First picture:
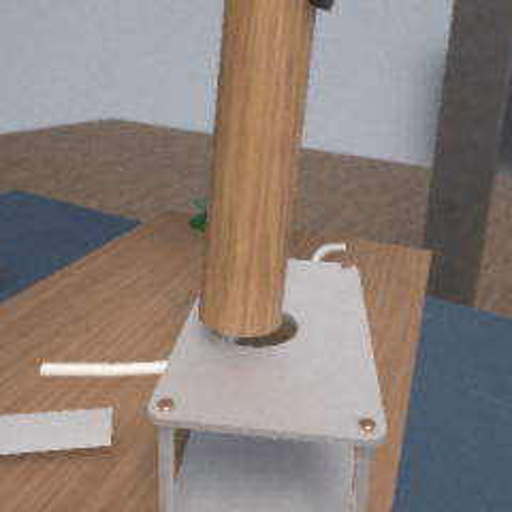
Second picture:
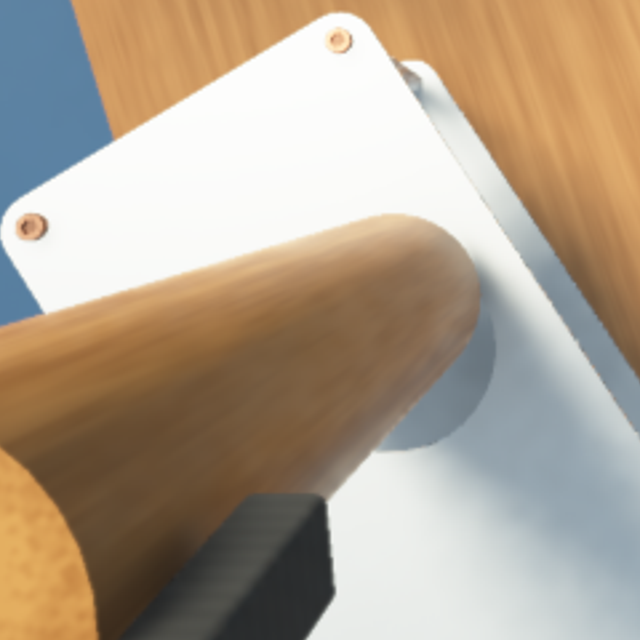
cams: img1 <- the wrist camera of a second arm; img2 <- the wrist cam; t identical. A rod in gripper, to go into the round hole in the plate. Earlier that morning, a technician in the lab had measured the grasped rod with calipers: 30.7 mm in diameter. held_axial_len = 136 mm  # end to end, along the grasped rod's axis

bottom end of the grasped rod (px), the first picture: (239, 317)
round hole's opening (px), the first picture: (254, 324)
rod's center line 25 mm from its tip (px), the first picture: (246, 253)
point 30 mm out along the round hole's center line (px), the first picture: (258, 251)
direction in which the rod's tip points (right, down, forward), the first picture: [-0.10, 0.98, 0.19]
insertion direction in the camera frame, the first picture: [-0.05, 0.96, 0.26]
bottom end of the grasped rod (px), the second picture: (389, 302)
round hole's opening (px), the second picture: (398, 354)
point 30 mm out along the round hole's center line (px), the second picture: (352, 376)
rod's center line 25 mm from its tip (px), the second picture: (350, 327)
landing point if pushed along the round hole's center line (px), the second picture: (398, 299)
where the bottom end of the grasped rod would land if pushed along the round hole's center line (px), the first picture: (239, 333)

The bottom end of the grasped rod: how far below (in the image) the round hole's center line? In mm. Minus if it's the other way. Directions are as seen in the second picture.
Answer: -9.6

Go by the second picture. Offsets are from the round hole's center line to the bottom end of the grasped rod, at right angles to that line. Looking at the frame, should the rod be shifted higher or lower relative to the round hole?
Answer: Lower

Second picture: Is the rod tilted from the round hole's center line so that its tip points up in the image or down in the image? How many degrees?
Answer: 5 degrees up

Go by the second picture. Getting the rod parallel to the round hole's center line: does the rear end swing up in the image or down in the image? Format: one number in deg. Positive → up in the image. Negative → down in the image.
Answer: 5

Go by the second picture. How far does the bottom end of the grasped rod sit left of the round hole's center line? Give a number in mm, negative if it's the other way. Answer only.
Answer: 0.7

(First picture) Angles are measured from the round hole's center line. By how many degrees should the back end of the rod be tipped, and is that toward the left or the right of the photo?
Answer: 3°, toward the left.

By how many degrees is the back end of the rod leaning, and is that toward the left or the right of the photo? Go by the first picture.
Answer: 3°, toward the right.
